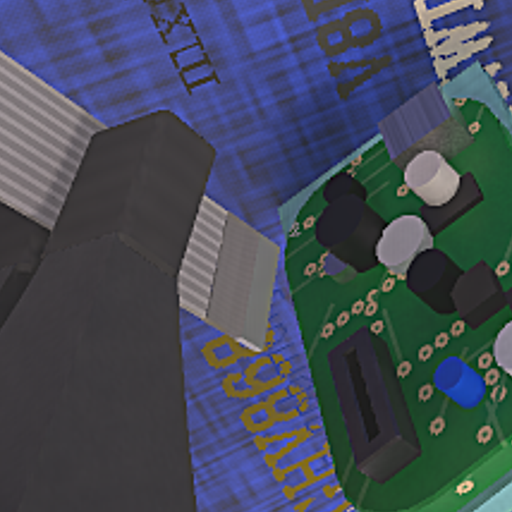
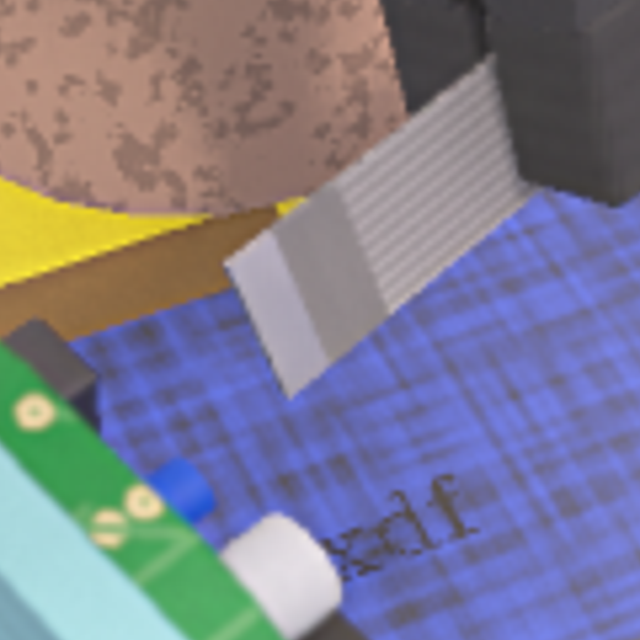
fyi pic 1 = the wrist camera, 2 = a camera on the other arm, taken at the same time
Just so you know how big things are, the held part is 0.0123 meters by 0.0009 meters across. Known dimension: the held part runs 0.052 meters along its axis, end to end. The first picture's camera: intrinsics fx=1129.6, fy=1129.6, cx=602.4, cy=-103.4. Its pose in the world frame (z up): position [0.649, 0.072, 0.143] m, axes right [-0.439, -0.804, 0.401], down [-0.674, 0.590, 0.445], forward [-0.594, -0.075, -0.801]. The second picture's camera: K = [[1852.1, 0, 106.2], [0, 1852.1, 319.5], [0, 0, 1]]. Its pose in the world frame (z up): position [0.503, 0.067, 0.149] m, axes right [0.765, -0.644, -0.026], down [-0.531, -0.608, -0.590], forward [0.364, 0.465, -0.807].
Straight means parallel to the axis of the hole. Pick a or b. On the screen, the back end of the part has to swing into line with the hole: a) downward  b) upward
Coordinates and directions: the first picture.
b
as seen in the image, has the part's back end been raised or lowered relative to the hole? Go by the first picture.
it's been lowered.
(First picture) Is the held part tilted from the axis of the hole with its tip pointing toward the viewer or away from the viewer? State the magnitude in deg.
5.7° away
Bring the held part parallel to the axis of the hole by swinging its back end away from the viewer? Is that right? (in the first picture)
yes
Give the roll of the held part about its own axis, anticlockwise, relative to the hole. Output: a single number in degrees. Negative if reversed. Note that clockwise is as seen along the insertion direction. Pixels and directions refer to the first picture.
-26.3
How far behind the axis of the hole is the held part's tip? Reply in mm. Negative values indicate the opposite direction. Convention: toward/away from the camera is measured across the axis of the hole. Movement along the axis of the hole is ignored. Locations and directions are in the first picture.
5
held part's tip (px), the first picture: [268, 298]
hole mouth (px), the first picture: [360, 392]
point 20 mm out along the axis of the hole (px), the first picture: [256, 317]
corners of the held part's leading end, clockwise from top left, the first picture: [273, 249], [280, 247], [263, 350], [256, 352]
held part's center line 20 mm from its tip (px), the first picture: [154, 224]
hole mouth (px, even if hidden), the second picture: [74, 421]
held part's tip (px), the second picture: [256, 333]
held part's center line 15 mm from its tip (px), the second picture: [410, 209]
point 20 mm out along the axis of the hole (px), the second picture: [301, 259]
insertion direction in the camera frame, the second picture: [-0.77, 0.53, -0.36]
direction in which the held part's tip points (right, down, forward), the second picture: [-0.76, 0.59, -0.27]
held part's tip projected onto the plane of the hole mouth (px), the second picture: [76, 463]
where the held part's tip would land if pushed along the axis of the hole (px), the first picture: [349, 358]
